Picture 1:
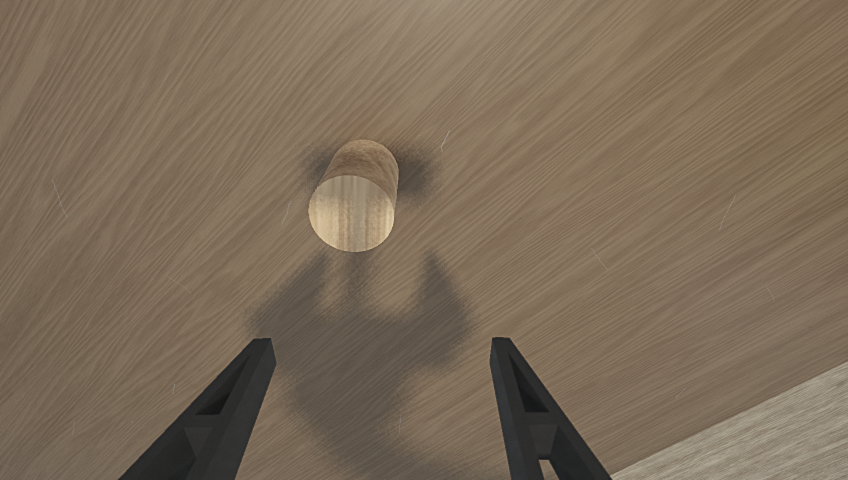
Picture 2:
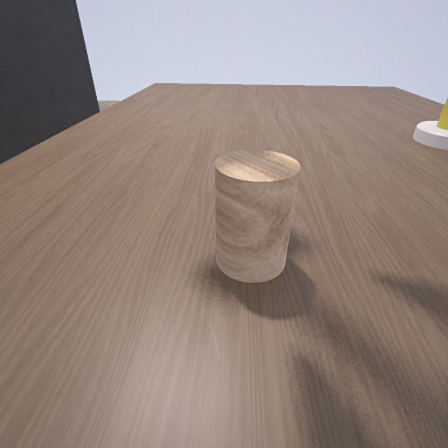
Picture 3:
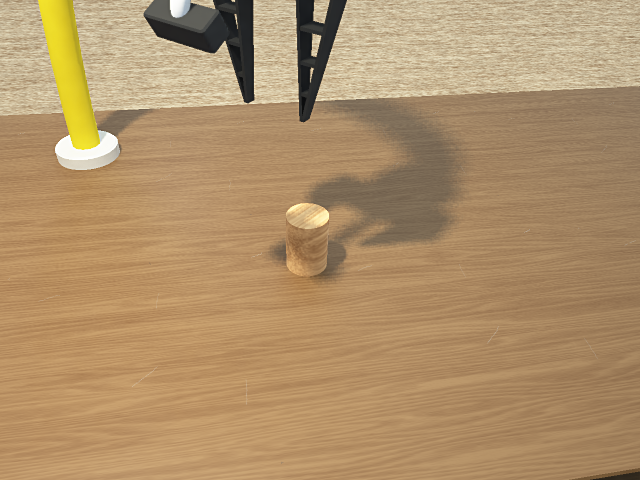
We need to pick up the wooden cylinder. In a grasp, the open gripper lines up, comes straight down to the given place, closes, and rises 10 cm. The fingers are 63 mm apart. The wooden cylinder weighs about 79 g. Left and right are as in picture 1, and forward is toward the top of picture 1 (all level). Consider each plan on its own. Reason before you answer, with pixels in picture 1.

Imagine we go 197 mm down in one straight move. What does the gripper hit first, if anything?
Path of the gripper's tip: [382, 350] to [402, 149]
Height above the table: 196 mm to 0 mm
After 127 mm, a finger hits the wooden cylinder at [343, 195].
Answer: The wooden cylinder

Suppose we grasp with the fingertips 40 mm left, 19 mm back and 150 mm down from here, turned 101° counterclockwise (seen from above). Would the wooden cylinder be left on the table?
Open fingertips: [322, 153] and [350, 244]
Their height above the table: 46 mm
Way in: clear.
The fingers overlap it by 25 mm from their tips.
Width at the pads: 46 mm
Once gripped, the pads press on it about 15° from head-on.
Weight: about 79 g
Center of mass: [359, 191], 13 mm horizontally from the middle of where it's gripped
The pads can hold that.
Answer: No.

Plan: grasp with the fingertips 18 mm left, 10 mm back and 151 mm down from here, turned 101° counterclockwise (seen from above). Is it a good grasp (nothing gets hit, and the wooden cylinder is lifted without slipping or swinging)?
Open fingertips: [358, 137] and [384, 231]
Their height above the table: 45 mm
Way in: clear.
The fingers overlap it by 25 mm from their tips.
Width at the pads: 47 mm
Once gripped, the pads press on it about 10° from head-on.
Weight: about 79 g
Center of mass: [359, 191], 11 mm horizontally from the middle of where it's gripped
The pads can hold that.
Answer: Yes.
